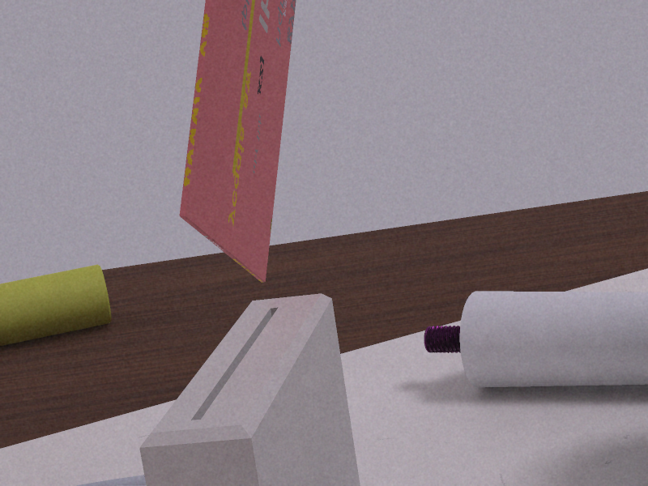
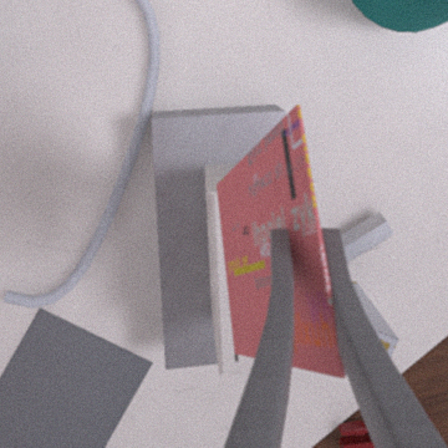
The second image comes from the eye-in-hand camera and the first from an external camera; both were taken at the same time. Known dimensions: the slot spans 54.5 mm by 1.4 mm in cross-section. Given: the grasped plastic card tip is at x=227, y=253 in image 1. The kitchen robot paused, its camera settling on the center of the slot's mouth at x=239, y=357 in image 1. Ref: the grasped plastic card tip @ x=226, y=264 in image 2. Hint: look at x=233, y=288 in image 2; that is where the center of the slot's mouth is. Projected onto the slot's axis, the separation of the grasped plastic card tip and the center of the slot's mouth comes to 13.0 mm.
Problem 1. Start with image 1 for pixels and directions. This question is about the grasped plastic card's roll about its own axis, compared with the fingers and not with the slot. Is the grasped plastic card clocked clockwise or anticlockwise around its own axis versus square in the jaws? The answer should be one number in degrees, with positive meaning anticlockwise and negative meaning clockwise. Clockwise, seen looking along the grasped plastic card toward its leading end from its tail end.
7
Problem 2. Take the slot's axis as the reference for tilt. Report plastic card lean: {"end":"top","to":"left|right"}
{"end":"top","to":"right"}
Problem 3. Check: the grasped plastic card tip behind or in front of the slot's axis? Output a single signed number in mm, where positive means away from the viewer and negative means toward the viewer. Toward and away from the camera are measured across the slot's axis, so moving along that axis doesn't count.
14.1
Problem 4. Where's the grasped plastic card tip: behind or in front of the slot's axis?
Behind
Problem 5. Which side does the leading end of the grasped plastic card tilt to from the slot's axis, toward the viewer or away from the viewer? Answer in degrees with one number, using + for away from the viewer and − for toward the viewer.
-22
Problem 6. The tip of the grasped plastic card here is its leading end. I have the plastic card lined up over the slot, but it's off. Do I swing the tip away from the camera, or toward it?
Away from the camera.
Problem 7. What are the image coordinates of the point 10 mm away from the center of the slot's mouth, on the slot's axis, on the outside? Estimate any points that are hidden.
x=229, y=293
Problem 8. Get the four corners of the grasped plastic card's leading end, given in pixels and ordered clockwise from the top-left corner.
x=181, y=219, x=188, y=219, x=263, y=281, x=258, y=281
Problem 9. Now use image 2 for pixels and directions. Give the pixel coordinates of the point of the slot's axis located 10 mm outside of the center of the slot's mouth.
x=236, y=300
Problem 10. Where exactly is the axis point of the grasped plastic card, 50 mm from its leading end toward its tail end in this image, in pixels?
x=268, y=249
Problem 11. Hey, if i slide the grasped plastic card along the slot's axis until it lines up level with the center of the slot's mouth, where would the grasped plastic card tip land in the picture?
x=223, y=251
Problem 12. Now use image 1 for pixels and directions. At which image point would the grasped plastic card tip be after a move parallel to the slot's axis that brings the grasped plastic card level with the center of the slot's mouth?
x=240, y=332
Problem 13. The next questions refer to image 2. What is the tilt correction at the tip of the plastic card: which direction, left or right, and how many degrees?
Right, 13°
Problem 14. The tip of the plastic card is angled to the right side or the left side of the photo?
It is angled to the left side.
